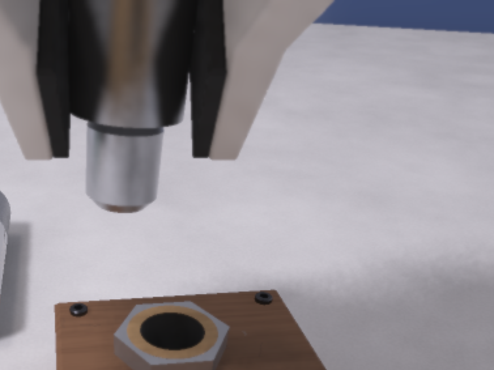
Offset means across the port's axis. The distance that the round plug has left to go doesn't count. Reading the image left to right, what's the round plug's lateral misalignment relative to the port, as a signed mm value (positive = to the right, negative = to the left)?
-10.4 mm

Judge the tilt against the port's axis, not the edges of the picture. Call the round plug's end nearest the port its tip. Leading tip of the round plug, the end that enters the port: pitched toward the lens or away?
Toward the lens

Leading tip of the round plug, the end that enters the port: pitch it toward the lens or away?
Away

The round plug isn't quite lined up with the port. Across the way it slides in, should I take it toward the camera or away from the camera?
toward

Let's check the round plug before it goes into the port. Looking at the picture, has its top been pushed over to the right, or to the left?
Right
